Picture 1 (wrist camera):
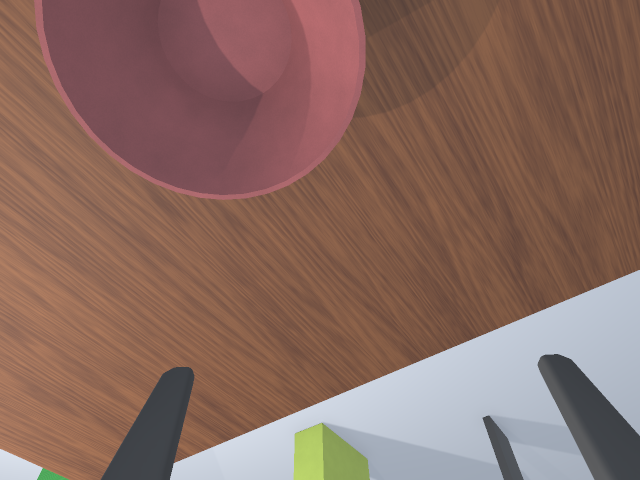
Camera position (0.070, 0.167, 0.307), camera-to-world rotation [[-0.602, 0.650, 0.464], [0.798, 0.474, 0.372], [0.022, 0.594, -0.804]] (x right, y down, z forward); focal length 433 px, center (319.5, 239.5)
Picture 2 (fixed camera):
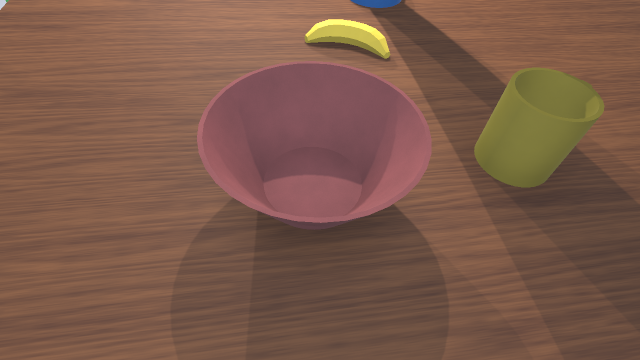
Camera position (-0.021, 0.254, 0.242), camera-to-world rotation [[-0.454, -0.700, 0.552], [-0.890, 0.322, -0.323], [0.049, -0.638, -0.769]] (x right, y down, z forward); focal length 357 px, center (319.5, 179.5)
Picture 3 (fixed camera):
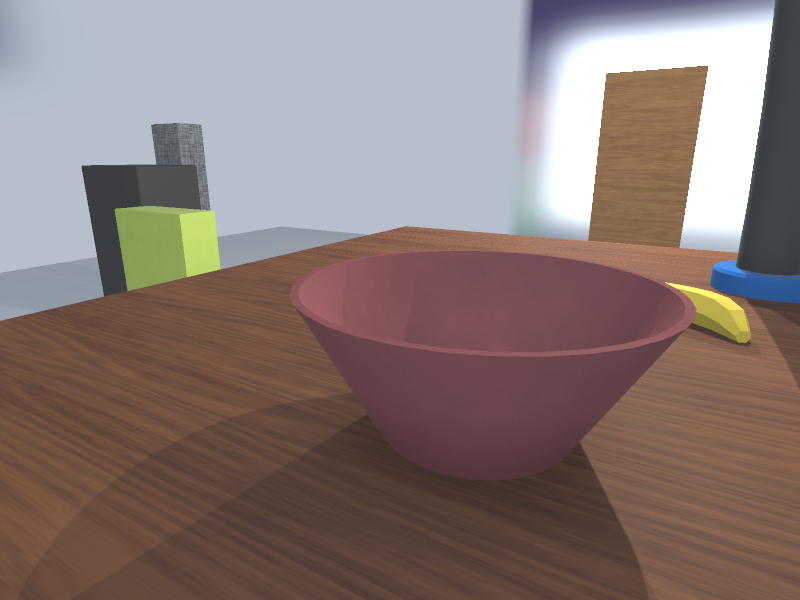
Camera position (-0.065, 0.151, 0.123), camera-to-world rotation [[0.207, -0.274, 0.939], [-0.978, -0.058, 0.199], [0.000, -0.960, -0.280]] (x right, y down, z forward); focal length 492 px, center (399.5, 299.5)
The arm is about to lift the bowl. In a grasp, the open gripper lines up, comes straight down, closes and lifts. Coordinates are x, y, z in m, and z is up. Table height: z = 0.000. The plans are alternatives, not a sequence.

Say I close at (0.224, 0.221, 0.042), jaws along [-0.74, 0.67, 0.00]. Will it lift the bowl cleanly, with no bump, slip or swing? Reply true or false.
false

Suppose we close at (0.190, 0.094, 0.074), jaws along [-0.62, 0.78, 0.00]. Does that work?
No
